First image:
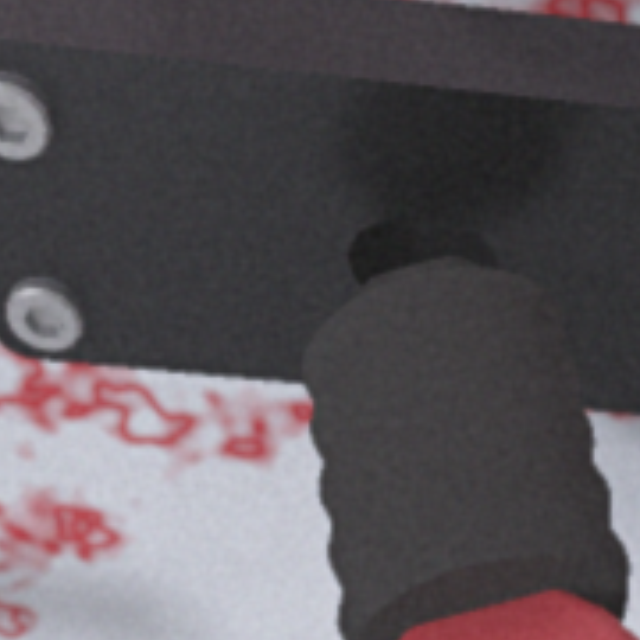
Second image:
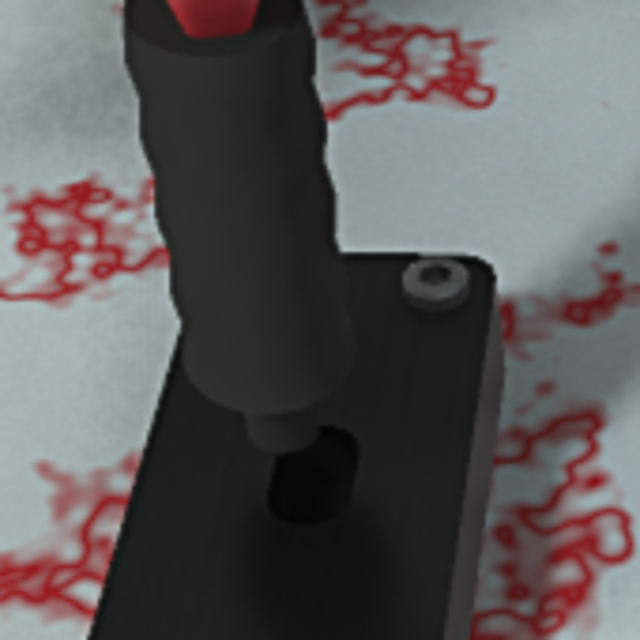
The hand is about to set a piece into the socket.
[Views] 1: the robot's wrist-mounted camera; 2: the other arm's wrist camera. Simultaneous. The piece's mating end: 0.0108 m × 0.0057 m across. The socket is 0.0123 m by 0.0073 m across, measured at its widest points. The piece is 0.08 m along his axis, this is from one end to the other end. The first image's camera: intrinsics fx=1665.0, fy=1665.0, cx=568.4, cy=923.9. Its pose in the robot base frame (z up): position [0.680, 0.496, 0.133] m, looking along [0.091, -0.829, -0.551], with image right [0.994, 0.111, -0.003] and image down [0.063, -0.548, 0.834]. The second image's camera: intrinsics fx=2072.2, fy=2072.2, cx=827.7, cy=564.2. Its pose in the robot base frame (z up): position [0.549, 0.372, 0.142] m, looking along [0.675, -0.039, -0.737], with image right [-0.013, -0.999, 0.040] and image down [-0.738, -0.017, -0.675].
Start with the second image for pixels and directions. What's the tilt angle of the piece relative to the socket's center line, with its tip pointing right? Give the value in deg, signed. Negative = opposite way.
-2
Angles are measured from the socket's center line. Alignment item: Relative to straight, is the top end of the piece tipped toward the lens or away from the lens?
The top end is tipped 10° away from the lens.
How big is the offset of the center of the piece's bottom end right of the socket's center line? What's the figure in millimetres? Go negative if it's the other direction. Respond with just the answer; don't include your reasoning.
-2
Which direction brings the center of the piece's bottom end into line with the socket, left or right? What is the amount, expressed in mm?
right, 2 mm
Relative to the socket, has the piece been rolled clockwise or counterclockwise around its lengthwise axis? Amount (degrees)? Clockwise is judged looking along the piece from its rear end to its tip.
counterclockwise, 17 deg
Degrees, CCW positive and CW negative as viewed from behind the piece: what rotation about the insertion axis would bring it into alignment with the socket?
-17°
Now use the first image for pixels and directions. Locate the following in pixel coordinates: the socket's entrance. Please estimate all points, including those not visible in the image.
(423, 264)
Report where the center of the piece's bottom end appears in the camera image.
(420, 294)
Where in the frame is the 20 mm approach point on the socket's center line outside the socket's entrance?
(410, 427)
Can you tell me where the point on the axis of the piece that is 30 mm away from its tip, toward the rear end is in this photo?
(476, 561)
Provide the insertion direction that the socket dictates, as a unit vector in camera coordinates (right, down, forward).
[0.00, -0.83, 0.55]
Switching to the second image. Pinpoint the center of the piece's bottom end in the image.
(281, 419)
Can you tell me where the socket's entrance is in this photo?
(314, 474)
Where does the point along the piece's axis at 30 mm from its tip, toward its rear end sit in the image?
(227, 89)
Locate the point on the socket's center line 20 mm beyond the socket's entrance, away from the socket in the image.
(278, 297)
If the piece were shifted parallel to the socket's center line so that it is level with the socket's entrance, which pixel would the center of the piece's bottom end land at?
(293, 473)
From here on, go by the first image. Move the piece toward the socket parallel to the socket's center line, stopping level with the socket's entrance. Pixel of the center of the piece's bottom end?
(424, 245)
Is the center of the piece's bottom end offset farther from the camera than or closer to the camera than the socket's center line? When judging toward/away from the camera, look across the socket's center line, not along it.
closer
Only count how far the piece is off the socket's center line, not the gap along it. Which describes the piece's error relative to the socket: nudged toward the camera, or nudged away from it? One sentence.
It's nudged toward the camera.
